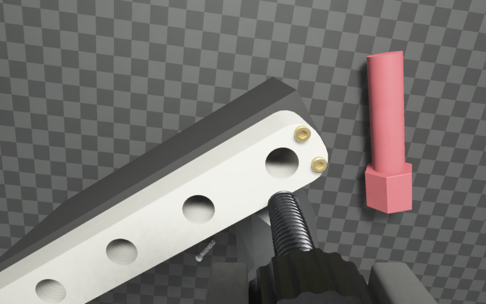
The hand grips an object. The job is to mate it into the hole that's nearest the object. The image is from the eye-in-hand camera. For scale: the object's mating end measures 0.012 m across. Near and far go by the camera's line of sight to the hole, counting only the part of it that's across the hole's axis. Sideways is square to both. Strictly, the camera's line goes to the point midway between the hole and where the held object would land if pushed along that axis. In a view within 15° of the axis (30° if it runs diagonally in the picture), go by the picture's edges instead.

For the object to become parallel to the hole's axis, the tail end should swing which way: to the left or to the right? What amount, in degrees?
right, 3°
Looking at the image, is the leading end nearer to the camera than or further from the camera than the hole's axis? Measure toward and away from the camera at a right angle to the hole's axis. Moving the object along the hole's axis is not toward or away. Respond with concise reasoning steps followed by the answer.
Leading end at (283, 204), hole at (282, 163)
Gap along the axis ≈ 12.0 mm
Pushed straight in, it lands at (278, 190)
Its miss has a component of 23.8 px further from the camera
Scale that way ≈ 2.29 px/mm
Offset = 23.8 / 2.29 = 10.4 mm
=> further
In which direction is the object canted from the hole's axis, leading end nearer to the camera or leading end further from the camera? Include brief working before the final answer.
If it were straight, the object would be seen about 29° from end-on
It's seen about 32° from end-on
Its tail end leans 32 - 29 = 3° further from the camera, so its leading end points nearer to the camera
=> nearer
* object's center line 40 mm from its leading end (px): (304, 290)
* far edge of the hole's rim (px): (287, 178)
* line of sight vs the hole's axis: 22°
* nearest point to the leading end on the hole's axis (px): (287, 175)
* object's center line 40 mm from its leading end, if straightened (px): (309, 281)
